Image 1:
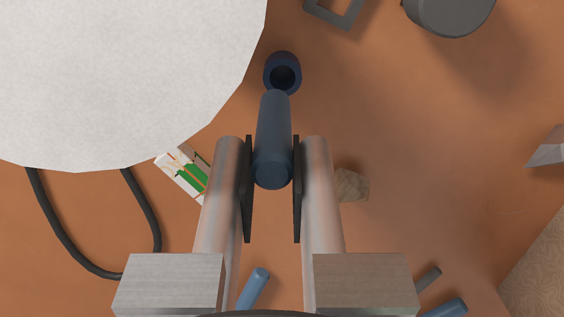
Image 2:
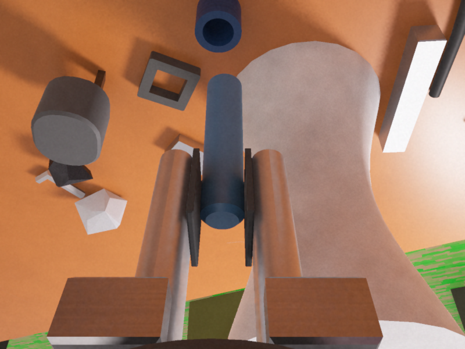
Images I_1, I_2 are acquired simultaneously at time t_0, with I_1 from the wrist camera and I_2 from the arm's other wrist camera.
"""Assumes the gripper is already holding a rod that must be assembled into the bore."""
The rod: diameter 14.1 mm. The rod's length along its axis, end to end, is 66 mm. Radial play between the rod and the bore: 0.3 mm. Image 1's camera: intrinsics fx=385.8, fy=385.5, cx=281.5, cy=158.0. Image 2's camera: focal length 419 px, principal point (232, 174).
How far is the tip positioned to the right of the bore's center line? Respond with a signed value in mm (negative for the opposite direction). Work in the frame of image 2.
3.5

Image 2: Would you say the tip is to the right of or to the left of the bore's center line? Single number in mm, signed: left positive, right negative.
-3.5

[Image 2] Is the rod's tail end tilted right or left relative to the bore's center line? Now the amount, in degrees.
0°
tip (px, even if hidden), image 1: (275, 102)
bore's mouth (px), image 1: (282, 78)
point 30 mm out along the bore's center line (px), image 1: (282, 96)
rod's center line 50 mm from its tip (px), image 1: (272, 151)
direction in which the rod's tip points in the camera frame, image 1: [0.00, -0.48, 0.88]
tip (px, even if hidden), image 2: (224, 84)
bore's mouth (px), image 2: (218, 32)
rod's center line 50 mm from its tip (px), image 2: (222, 180)
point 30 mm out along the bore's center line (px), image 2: (216, 73)
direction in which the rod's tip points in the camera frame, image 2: [0.00, -0.78, 0.63]
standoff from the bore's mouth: 37.6 mm
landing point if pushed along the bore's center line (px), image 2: (225, 32)
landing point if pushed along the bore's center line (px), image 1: (276, 78)
